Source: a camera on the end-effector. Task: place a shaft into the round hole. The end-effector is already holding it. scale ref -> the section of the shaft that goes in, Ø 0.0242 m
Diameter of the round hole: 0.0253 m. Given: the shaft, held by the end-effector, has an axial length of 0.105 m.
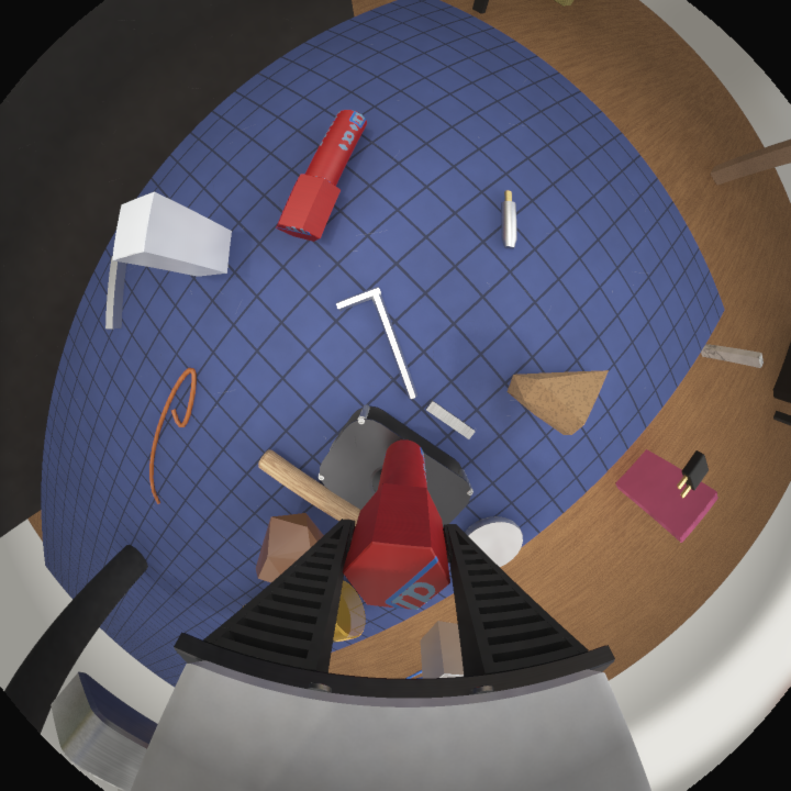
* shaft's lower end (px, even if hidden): [404, 456]
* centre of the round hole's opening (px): [390, 484]
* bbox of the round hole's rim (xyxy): [372, 467, 409, 499]
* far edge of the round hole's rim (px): [391, 499]
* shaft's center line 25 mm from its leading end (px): [403, 474]
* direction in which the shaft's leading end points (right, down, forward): [0.05, -0.20, 0.98]
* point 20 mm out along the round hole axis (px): [390, 499]
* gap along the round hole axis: 6.5 mm
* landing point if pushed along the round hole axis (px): [404, 452]
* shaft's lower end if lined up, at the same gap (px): [390, 488]

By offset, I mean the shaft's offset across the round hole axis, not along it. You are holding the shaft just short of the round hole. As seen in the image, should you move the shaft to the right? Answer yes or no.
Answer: No

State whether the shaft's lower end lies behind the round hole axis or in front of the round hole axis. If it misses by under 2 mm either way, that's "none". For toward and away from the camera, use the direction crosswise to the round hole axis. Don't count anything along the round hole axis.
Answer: in front

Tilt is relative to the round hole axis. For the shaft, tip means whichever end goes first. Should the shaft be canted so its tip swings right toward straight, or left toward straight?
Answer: Left

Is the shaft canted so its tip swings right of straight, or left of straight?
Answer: Right

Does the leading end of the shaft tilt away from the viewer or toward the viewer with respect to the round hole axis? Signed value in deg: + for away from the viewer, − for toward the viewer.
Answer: 1

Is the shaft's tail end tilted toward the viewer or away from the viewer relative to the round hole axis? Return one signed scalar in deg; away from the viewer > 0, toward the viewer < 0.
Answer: -1
